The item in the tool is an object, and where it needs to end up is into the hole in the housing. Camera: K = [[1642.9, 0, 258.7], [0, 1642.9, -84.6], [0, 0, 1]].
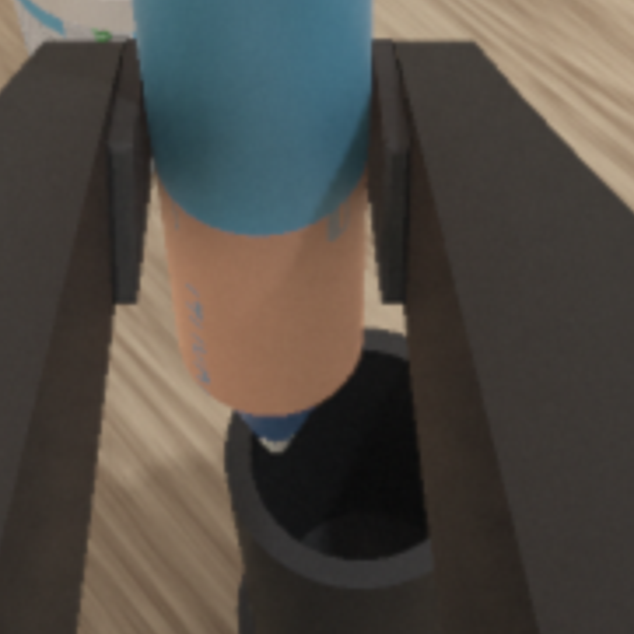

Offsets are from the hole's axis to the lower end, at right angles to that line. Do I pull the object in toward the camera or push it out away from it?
Pull it in toward the camera, 0.8 mm.

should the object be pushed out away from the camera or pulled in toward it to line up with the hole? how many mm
pulled in toward the camera, 0.8 mm

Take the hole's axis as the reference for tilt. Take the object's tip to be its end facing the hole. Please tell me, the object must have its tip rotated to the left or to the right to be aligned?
To the right.

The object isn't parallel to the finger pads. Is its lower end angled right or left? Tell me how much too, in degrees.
Right, 2 degrees
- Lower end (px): (276, 444)
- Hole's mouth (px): (359, 450)
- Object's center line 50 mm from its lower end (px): (261, 155)
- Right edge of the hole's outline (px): (469, 440)
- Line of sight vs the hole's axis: 25 degrees
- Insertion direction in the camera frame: [0.07, 0.68, 0.73]
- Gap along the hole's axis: 1.4 mm
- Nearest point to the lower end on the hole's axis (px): (359, 444)
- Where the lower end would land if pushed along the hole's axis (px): (277, 450)
